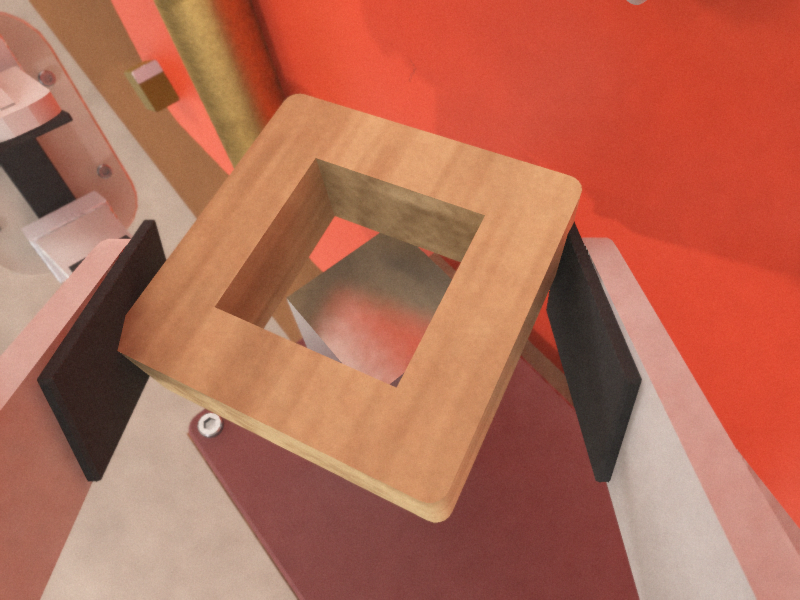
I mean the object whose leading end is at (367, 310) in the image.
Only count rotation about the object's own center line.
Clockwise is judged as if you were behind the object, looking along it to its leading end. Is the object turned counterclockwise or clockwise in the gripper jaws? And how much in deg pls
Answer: 26° clockwise
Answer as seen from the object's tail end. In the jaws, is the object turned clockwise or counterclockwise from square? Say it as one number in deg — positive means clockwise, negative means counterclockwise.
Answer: +26
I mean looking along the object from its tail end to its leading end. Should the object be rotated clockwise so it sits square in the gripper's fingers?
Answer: No
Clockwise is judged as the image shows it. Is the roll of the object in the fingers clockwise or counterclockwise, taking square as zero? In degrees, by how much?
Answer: 26° clockwise
